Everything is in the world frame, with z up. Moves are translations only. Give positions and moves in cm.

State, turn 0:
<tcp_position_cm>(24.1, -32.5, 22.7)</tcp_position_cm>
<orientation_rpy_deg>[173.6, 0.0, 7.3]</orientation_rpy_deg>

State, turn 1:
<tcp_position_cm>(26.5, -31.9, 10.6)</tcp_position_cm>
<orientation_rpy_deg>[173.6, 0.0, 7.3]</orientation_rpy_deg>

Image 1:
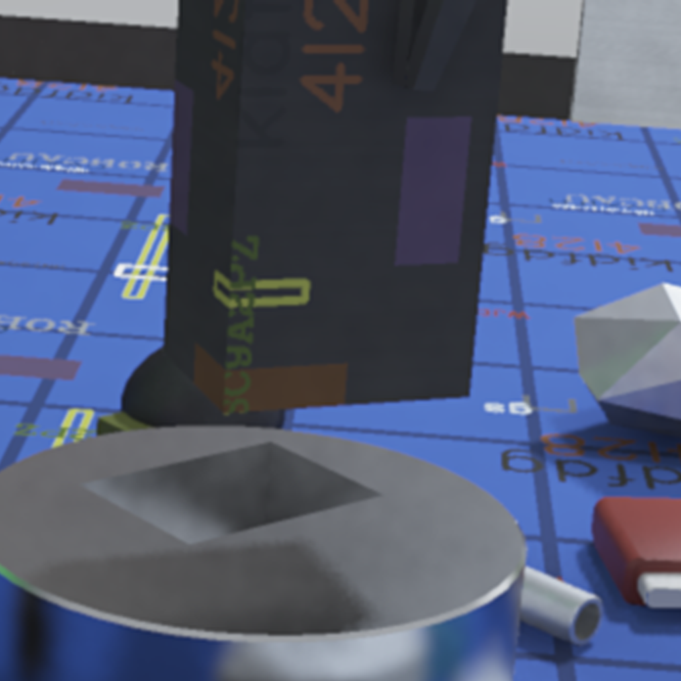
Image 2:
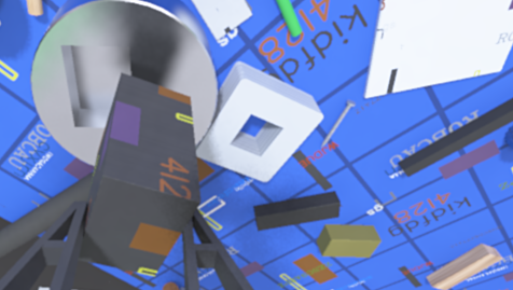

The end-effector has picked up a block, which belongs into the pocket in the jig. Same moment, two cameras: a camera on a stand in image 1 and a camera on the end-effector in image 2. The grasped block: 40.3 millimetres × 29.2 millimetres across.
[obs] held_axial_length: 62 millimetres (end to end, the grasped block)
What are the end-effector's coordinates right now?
(26.5, -31.9, 10.6)
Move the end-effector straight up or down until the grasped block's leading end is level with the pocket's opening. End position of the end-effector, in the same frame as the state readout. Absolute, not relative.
(26.5, -31.9, 7.9)
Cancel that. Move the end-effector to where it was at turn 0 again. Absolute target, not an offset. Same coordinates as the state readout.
(24.1, -32.5, 22.7)
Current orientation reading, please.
[173.6, 0.0, 7.3]
